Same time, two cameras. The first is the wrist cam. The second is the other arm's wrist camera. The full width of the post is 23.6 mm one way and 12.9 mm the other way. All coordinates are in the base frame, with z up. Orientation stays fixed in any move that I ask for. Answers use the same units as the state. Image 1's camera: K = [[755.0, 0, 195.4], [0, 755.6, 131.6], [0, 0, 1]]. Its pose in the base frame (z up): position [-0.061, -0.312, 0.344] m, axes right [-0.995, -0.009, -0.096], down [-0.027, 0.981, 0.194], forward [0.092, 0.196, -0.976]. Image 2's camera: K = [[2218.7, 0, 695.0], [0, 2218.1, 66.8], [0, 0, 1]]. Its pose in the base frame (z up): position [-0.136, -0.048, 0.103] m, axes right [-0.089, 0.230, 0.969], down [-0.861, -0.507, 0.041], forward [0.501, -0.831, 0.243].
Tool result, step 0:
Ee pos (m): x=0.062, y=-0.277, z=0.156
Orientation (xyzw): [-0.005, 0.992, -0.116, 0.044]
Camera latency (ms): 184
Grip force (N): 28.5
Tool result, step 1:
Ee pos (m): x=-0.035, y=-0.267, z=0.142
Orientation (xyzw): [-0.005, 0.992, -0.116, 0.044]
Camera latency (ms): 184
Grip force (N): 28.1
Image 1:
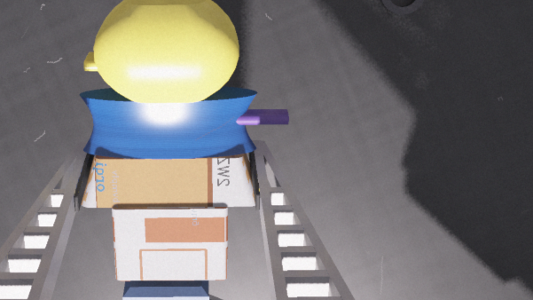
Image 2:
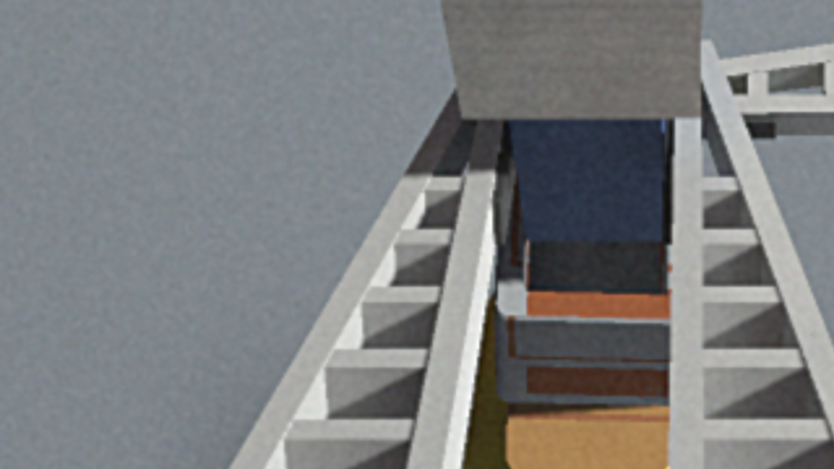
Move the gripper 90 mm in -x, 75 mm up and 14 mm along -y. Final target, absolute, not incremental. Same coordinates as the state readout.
x=-0.125, y=-0.281, z=0.217

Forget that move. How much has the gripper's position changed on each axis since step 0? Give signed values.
x=-0.097, y=0.010, z=-0.014

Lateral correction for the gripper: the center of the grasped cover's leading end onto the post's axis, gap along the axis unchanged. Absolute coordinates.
x=-0.033, y=-0.267, z=0.142
